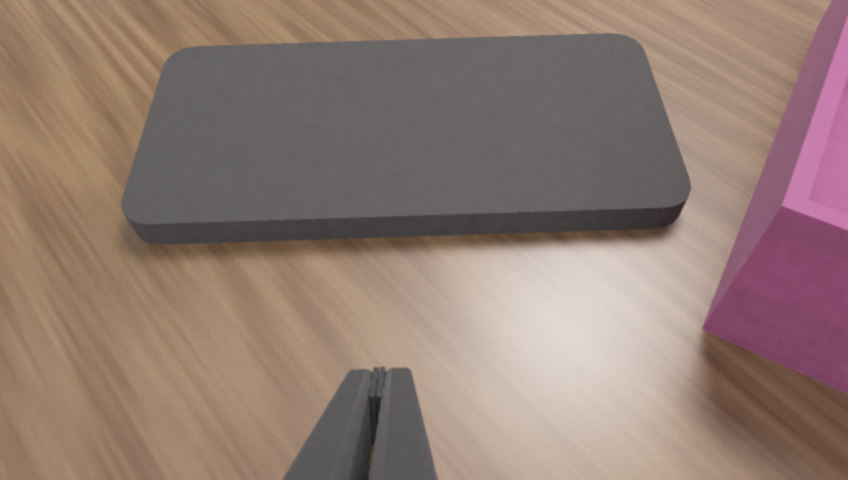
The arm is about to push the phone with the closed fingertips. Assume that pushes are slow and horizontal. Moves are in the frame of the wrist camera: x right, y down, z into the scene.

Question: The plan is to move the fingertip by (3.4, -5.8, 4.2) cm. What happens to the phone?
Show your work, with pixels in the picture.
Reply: The push goes from (380, 389) to (503, 163).
In the picture, it goes mostly up.
The center of mass is at (405, 129).
The push's line passes right of the center of mass.
Pushing up, right of the center of mass, turns it counterclockwise.
Answer: It slides, and turns counterclockwise by about 20° (seen from above).

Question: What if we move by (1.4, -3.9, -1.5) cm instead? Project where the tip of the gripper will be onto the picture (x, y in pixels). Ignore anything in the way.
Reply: (444, 222)

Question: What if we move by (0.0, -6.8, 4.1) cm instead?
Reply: (389, 128)
